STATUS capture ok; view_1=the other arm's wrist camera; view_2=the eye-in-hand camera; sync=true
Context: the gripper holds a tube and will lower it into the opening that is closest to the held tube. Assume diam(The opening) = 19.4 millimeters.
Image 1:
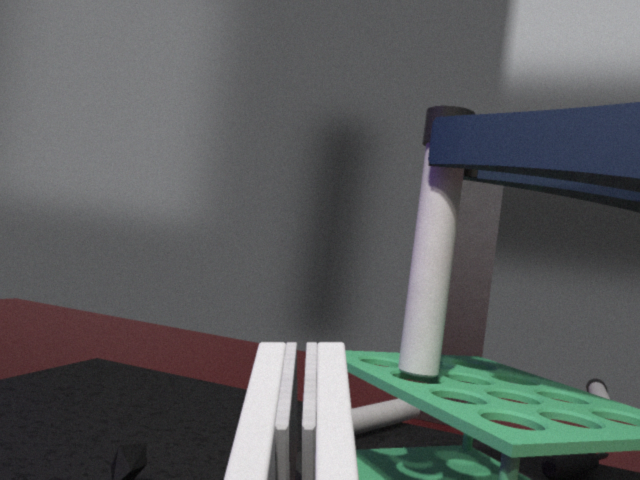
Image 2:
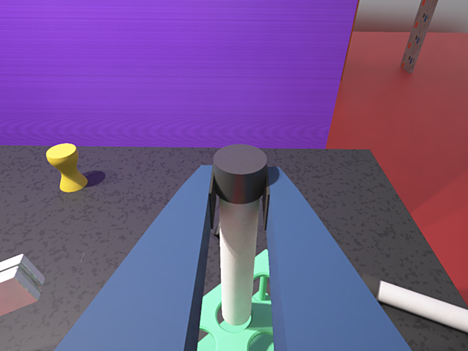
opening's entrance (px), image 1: (416, 376)
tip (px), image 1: (417, 372)
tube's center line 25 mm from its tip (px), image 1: (425, 310)
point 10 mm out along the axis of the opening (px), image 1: (420, 351)
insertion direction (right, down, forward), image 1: [-0.13, 0.99, -0.01]
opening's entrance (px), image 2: (234, 314)
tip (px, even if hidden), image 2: (236, 312)
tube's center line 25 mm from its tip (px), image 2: (237, 286)
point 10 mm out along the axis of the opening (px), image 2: (234, 304)
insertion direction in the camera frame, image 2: [-0.01, 0.80, 0.61]
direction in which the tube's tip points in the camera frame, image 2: [-0.01, 0.80, 0.61]
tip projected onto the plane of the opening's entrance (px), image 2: (236, 314)
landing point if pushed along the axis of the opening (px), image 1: (417, 376)
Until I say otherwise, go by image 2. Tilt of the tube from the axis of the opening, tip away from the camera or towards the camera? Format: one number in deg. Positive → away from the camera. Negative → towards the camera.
0
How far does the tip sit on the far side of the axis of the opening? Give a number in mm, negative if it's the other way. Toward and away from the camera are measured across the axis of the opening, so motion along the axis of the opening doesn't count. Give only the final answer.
0.0
